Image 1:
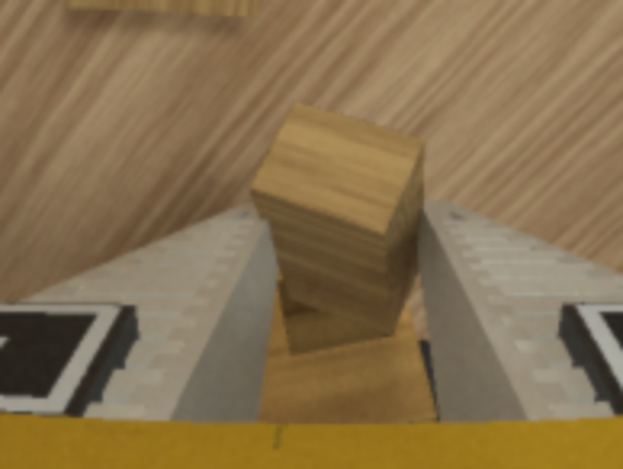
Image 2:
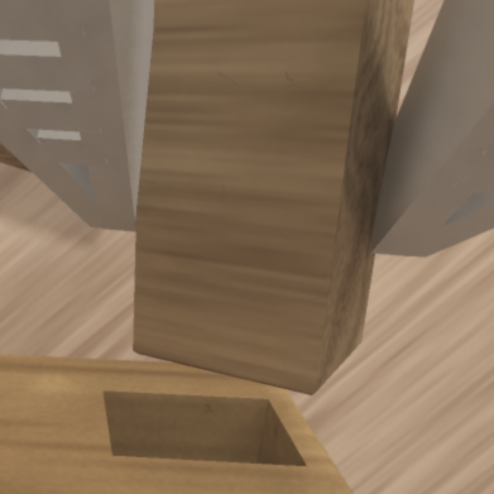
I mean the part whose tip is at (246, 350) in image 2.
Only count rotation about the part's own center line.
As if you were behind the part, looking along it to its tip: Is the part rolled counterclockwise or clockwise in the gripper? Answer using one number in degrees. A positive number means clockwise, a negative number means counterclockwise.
23
